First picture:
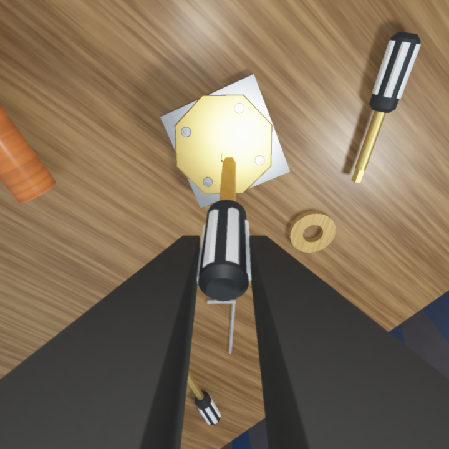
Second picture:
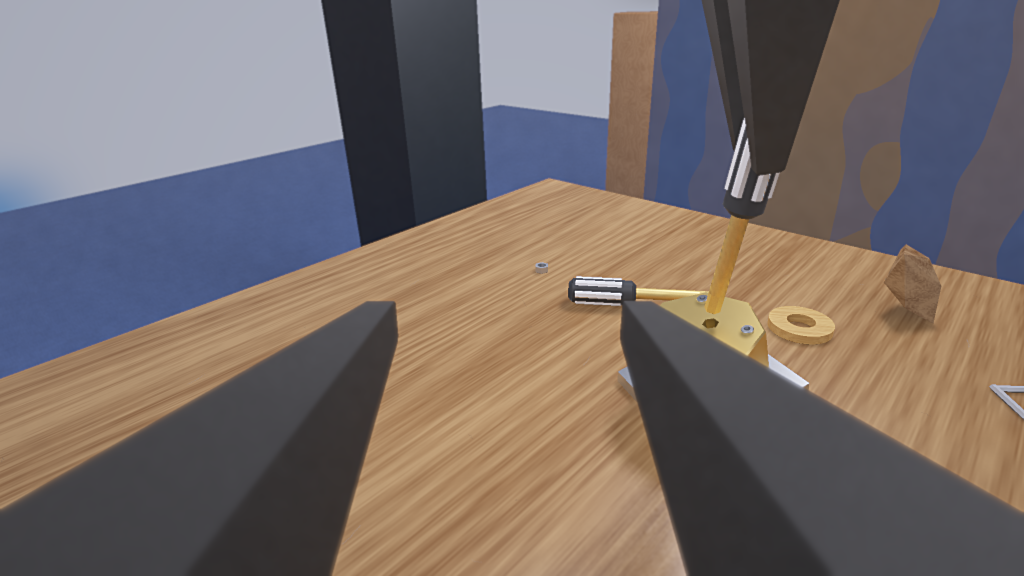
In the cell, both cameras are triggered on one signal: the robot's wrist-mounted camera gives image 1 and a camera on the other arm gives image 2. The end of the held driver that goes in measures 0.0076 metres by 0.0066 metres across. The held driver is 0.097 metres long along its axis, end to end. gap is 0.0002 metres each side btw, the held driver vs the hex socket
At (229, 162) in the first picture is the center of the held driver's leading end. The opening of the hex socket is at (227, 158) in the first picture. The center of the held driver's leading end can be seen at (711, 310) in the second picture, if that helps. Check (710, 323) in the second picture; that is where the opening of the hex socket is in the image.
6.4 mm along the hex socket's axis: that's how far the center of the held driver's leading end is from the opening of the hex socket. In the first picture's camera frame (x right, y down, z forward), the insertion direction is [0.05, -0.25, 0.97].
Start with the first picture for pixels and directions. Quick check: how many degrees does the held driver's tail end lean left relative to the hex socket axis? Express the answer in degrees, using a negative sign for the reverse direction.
-1
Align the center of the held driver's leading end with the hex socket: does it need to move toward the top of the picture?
yes
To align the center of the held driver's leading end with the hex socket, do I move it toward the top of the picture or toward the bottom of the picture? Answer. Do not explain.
up
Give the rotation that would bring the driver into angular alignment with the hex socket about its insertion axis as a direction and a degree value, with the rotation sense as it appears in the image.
anticlockwise 23 deg
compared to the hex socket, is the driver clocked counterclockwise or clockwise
clockwise
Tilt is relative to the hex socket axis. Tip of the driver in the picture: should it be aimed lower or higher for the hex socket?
lower
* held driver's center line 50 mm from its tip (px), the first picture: (226, 210)
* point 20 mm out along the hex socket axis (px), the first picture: (225, 160)
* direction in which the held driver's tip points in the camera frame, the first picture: [0.03, -0.58, 0.81]
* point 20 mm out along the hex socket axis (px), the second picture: (705, 290)
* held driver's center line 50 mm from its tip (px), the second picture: (740, 216)
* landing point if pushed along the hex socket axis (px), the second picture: (713, 320)
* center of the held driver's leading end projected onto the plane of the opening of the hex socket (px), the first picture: (229, 161)
